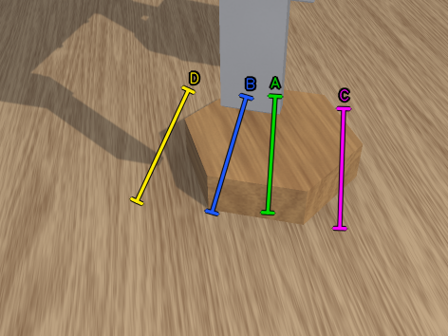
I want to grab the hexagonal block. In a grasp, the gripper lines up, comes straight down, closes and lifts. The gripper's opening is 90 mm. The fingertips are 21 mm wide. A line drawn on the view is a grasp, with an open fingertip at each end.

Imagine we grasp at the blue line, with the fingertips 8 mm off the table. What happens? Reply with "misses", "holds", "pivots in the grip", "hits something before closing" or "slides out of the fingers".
holds
